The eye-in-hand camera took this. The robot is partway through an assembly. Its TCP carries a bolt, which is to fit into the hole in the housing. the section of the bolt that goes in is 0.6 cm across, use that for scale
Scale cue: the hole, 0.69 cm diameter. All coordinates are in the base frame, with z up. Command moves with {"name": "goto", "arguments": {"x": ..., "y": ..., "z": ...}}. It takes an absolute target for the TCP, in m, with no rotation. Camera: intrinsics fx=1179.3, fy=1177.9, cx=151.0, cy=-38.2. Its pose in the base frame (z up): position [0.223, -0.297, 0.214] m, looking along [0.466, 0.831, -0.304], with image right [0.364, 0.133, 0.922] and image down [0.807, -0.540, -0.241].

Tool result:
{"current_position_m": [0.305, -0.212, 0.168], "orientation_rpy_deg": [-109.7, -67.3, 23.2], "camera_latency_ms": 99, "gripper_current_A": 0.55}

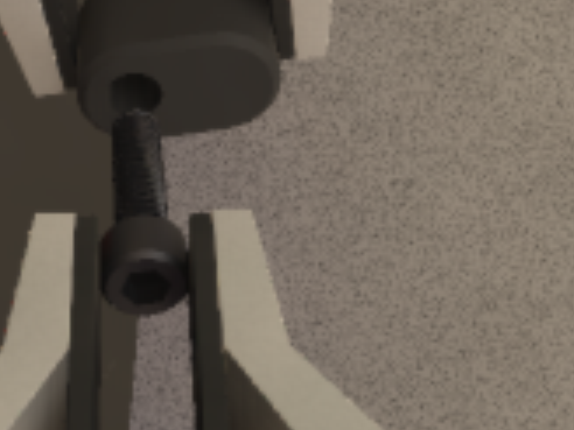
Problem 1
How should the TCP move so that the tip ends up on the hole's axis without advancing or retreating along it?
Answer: {"name": "goto", "arguments": {"x": 0.305, "y": -0.212, "z": 0.168}}
